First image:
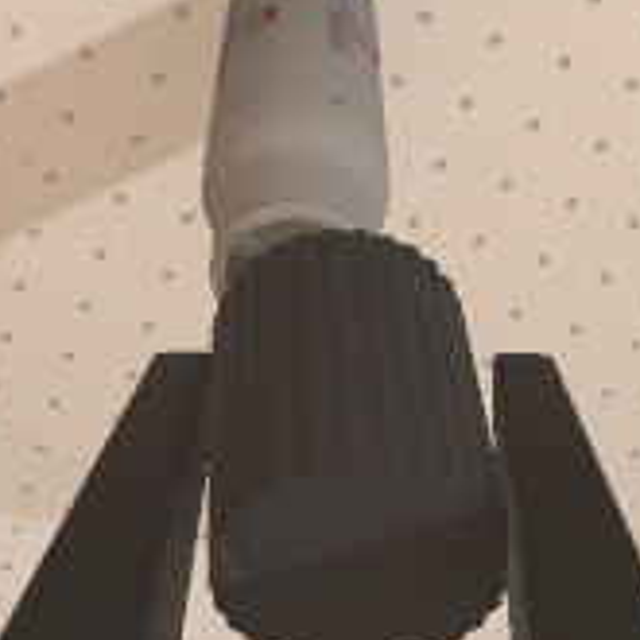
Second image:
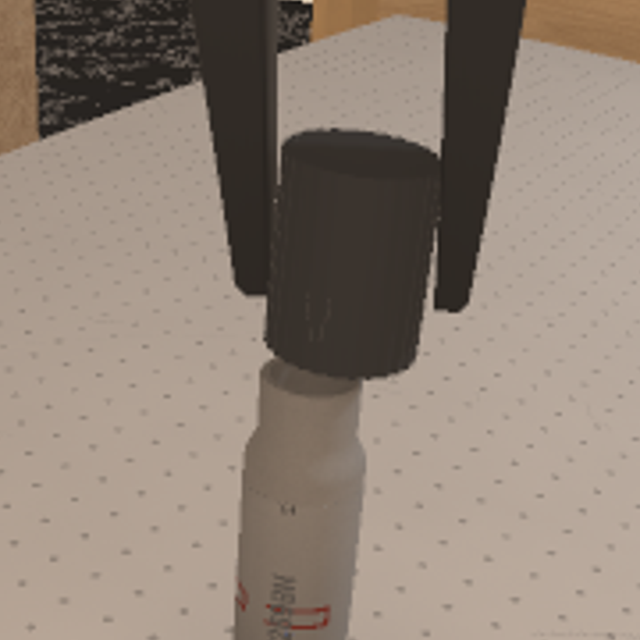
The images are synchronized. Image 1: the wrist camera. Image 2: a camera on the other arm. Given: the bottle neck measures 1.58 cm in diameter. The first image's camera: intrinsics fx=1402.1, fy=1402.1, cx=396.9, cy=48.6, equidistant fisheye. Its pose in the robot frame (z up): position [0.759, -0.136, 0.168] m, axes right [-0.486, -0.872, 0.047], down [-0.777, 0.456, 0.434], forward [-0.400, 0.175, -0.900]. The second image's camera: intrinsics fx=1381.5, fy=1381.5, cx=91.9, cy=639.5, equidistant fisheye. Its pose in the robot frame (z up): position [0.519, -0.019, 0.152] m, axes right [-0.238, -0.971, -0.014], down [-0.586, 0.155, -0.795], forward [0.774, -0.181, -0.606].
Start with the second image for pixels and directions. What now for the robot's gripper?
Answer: Swing the gripped lid's tail end 3° left, pivoting on its leading end. Move the gripped lid 4 mm left and 2 mm to the far side. Then slide it straight on.

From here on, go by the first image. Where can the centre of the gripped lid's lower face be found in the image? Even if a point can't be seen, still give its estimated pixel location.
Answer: (338, 333)

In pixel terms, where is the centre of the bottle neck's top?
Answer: (292, 277)

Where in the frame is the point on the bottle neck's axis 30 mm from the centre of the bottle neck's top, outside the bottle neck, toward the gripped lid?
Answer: (287, 498)

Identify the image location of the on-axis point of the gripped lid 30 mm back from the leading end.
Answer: (361, 574)

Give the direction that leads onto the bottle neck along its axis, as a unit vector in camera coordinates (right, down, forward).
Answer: [-0.05, -0.43, 0.90]

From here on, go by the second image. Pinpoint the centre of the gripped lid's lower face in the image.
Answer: (340, 344)

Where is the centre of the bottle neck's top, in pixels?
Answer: (311, 374)

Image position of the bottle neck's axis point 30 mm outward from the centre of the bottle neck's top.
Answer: (323, 188)

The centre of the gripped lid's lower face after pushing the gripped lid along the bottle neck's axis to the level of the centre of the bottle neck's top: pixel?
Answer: (337, 382)

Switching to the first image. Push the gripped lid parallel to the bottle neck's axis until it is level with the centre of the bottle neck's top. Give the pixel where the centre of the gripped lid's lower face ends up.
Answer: (337, 292)

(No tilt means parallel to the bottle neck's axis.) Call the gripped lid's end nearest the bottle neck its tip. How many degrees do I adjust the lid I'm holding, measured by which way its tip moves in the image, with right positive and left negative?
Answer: 3°

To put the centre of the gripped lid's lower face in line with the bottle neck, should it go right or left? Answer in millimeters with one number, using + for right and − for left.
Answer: -4
